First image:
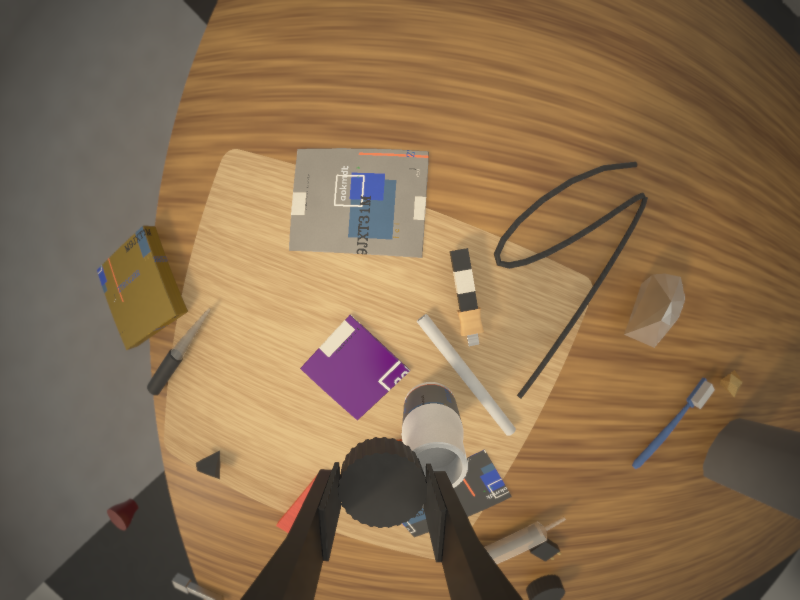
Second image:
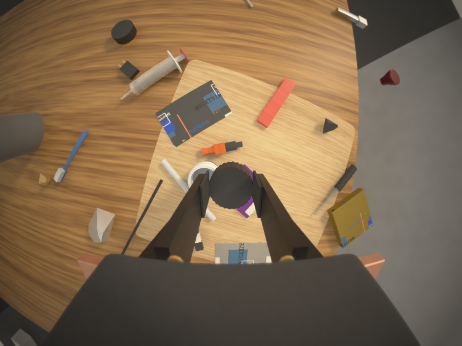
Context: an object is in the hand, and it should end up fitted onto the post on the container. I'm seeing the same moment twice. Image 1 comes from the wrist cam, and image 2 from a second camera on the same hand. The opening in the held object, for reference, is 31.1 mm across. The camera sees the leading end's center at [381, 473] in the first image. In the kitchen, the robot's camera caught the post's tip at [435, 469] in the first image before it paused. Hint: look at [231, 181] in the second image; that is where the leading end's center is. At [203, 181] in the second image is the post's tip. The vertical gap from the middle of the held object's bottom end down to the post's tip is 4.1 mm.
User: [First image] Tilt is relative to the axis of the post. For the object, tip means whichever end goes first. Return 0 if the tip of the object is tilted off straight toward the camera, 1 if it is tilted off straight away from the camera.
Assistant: 1

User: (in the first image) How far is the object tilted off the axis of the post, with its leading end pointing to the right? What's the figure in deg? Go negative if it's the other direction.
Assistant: -7

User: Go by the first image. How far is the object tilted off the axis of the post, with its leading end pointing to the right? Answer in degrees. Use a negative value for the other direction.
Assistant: -7
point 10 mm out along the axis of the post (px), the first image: [437, 482]
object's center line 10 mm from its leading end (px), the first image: [382, 482]
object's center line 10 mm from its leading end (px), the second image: [231, 185]
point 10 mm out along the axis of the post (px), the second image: [203, 182]
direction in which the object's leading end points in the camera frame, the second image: [0.04, -0.27, 0.96]
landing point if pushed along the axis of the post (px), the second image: [231, 180]
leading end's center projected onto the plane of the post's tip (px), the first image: [382, 468]

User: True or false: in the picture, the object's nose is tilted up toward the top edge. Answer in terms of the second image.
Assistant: True

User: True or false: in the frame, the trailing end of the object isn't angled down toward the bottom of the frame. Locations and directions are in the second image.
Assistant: False
